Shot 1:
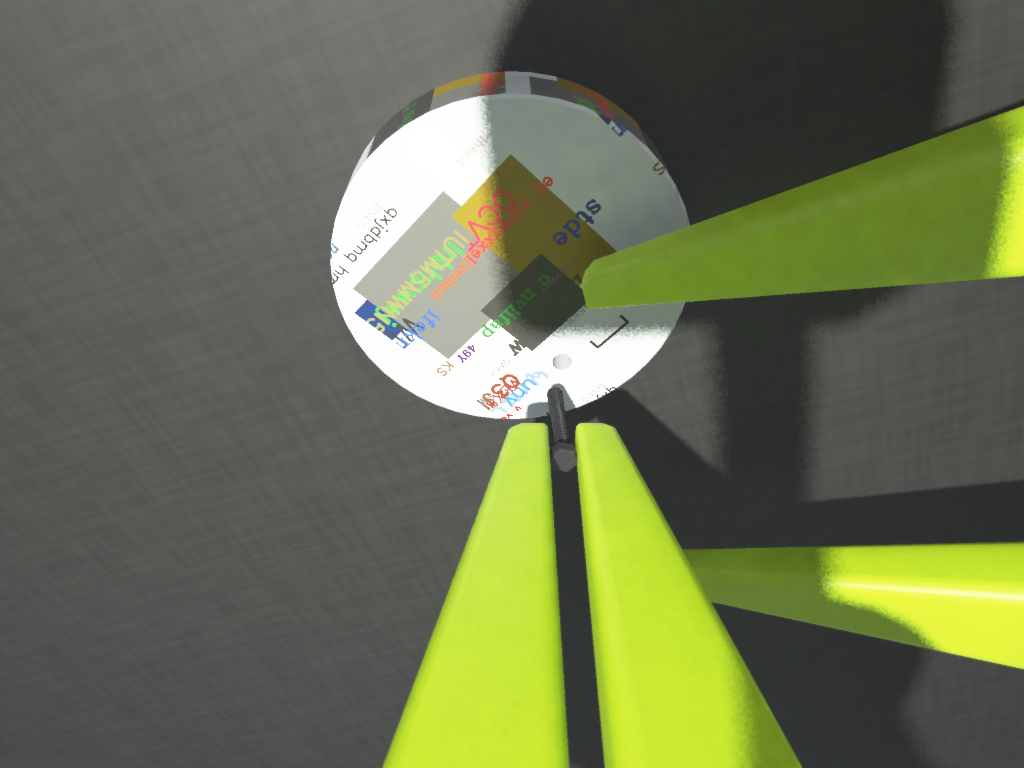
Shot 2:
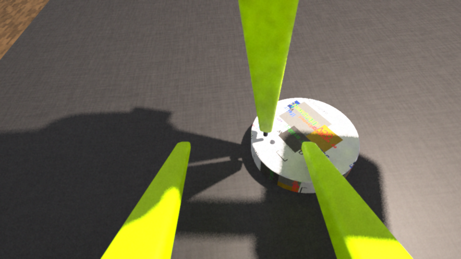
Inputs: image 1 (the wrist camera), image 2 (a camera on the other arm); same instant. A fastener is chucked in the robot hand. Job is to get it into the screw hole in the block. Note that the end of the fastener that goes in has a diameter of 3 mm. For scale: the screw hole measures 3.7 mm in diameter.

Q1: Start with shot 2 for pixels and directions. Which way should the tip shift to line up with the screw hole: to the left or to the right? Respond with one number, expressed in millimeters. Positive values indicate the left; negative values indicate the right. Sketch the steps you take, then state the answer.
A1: Tip at (265, 135), screw hole at (272, 142)
Gap along the axis ≈ 3.8 mm
Pushed straight in, it lands at (265, 138)
Its miss has a component of 7.4 px to the left
Scale that way ≈ 1.69 px/mm
Offset = 7.4 / 1.69 = 4.4 mm
=> -4.4
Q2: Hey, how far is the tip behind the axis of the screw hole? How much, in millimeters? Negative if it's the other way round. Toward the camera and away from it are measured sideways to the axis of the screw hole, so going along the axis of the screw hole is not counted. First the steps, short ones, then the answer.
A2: Shot 2: tip at (265, 135), screw hole at (272, 142)
Shot 1: tip at (554, 392), screw hole at (562, 361)
Let g be the gap along the axis, d the offset away from shot 2's camera, and s the offset to the right in shot 2
s ≈ -4.3 mm
In shot 2 it looks 3.6 mm out along the axis: 0.59 g + 0.81 d + 0.02 s = 3.6
In shot 1 it looks -2.1 mm across the axis (right is positive): -1.0 d + 0.06 s = -2.1
Solving: g = 3.7 mm, d = 1.8 mm
=> 1.8
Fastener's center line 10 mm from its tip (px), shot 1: (558, 425)
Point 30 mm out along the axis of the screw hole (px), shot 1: (574, 468)
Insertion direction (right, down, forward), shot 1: [-0.02, -0.59, 0.81]
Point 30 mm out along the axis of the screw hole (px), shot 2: (276, 107)
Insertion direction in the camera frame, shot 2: [0.06, 0.62, 0.78]
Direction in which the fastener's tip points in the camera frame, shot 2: [0.06, 0.61, 0.79]
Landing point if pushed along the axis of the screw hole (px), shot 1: (553, 381)
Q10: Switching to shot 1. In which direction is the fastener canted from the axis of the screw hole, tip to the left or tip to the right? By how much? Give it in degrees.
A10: 1 degree left
